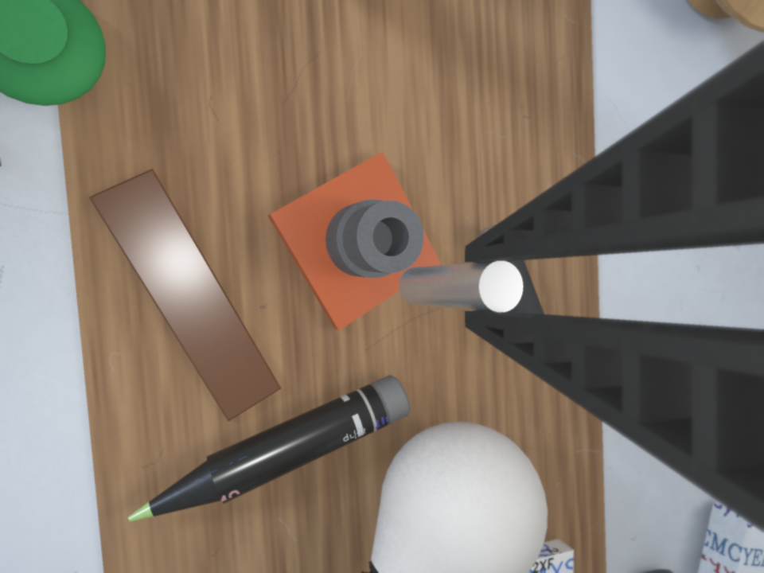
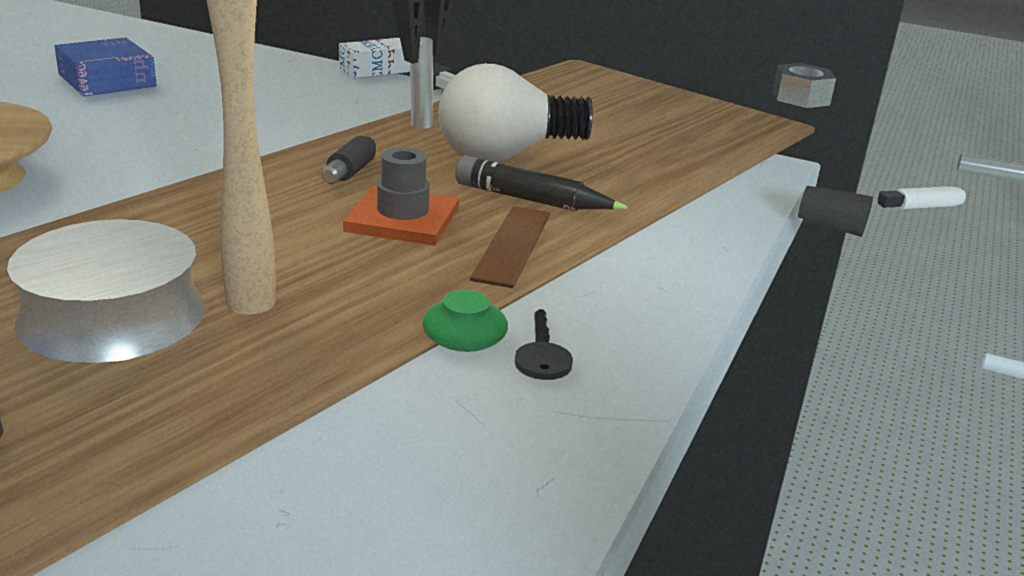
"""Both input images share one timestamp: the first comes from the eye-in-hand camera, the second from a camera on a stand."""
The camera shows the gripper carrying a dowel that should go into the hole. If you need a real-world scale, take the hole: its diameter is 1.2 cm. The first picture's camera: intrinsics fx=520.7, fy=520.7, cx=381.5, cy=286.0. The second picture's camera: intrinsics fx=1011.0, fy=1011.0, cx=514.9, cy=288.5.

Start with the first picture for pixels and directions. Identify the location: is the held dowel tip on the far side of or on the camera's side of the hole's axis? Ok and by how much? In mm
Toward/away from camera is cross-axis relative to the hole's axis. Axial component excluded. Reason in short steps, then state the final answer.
The first picture: tip at (416, 286), hole at (391, 236)
The second picture: tip at (422, 124), hole at (404, 155)
Let g be the gap along the axis, d the offset away from the first picture's camera, and s the offset downward in the first picture
s ≈ 14.7 mm
In the first picture it looks 5.6 mm out along the axis: 0.38 g + 0.92 d - 0.11 s = 5.6
In the second picture it looks 15.7 mm out along the axis: 0.93 g + 0.27 d + 0.25 s = 15.7
Solving: g = 12.1 mm, d = 2.8 mm
Final answer: 2.8 mm to the far side

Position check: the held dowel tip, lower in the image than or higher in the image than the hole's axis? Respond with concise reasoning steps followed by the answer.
Tip at (416, 286), hole at (391, 236)
Gap along the axis ≈ 12.0 mm
Pushed straight in, it lands at (399, 284)
Its miss has a component of 47.4 px down in the image
Scale that way ≈ 3.23 px/mm
Offset = 47.4 / 3.23 = 14.7 mm
Final answer: lower

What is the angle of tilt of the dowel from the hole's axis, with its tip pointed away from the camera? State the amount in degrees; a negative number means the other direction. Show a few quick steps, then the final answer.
If it were straight, the dowel would be seen about 25° from end-on
It's seen about 25° from end-on
Its tail end leans 25 - 25 = 0°
Final answer: 0

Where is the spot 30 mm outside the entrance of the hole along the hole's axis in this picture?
(435, 231)

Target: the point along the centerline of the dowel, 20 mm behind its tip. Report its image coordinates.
(449, 286)

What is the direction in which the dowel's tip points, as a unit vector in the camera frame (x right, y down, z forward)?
[-0.37, 0.00, 0.93]

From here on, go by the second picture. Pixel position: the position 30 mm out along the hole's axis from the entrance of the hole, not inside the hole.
(405, 97)

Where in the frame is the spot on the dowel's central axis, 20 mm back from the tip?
(421, 86)

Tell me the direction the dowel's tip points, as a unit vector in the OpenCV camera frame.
[-0.04, 0.86, 0.51]

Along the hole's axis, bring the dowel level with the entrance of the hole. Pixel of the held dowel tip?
(421, 147)

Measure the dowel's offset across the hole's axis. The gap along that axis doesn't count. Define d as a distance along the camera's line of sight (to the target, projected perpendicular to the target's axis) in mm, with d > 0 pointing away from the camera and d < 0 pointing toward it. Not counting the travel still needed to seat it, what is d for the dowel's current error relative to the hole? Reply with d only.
12.3

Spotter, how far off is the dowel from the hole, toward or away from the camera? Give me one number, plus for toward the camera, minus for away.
-12.3 mm
